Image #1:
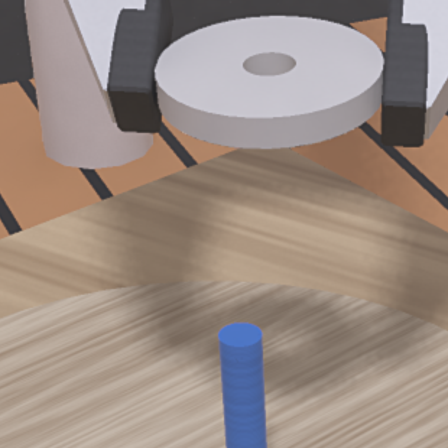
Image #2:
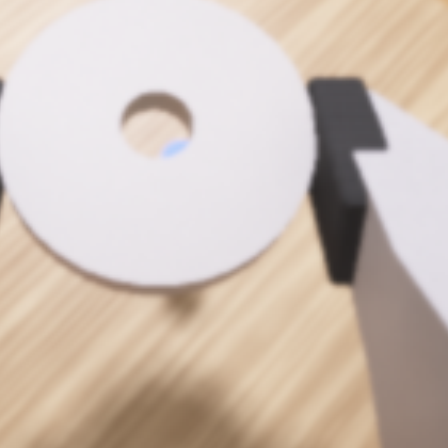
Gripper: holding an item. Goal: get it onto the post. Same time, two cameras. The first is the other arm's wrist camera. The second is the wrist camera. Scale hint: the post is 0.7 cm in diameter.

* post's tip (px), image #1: (240, 334)
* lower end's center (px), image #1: (271, 95)
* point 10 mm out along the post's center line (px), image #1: (237, 280)
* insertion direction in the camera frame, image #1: [-0.01, 0.76, 0.65]
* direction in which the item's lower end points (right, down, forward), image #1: [0.02, 0.74, 0.68]
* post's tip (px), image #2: (182, 161)
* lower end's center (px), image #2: (154, 142)
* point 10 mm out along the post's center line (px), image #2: (186, 137)
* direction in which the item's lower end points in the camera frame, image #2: [-0.05, 0.48, 0.88]
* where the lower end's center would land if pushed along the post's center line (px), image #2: (150, 227)
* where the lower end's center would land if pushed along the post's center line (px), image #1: (278, 300)
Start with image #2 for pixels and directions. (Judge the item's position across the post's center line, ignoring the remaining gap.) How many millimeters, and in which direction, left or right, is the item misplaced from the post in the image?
3.9 mm, left
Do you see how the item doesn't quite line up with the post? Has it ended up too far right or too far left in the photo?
It's ended up too far left.
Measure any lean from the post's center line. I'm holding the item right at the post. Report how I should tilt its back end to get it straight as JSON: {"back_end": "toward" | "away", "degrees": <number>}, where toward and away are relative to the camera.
{"back_end": "toward", "degrees": 2.3}
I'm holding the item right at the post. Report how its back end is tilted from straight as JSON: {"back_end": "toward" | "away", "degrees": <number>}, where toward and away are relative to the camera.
{"back_end": "away", "degrees": 2.3}
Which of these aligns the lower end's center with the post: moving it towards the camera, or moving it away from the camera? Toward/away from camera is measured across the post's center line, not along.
away
